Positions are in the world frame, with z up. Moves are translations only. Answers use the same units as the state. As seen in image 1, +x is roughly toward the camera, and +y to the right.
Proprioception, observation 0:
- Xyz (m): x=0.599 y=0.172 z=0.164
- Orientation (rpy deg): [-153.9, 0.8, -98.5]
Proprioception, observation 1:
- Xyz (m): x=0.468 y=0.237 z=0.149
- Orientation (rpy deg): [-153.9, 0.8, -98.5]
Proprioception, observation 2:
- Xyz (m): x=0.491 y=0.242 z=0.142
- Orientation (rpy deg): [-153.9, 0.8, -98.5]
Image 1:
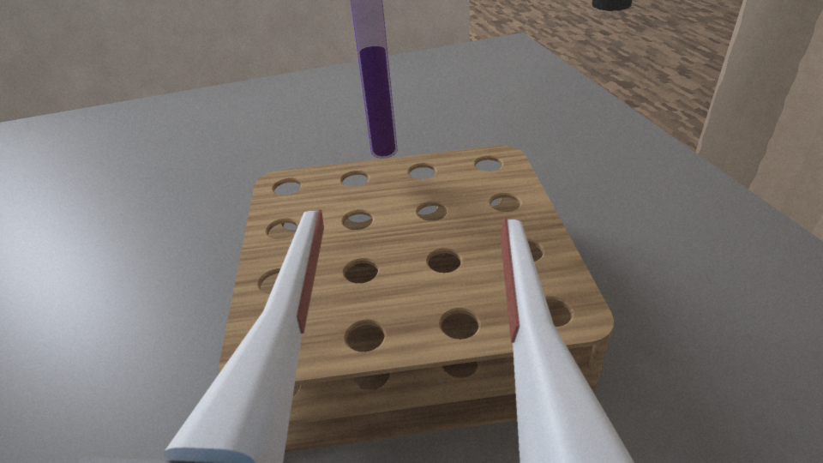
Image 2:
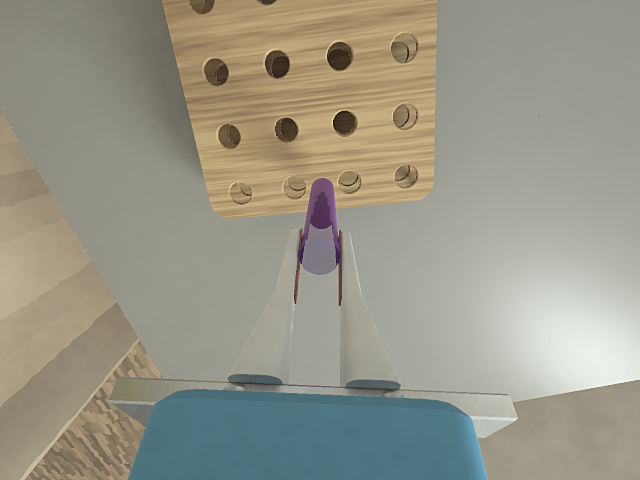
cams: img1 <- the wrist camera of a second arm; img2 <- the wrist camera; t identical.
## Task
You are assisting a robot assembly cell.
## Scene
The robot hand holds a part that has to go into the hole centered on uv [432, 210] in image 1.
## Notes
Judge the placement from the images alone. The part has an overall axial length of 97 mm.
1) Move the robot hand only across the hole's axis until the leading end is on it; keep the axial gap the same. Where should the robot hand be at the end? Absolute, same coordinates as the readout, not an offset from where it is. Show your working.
Now at x=0.491 y=0.242 z=0.142
Move by x=0.036 y=0.020 z=0.000
x: 0.491 + 0.036 = 0.527
y: 0.242 + 0.020 = 0.262
z: 0.142 + 0.000 = 0.142
Final answer: x=0.527 y=0.262 z=0.142

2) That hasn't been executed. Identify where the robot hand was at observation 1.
x=0.468 y=0.237 z=0.149
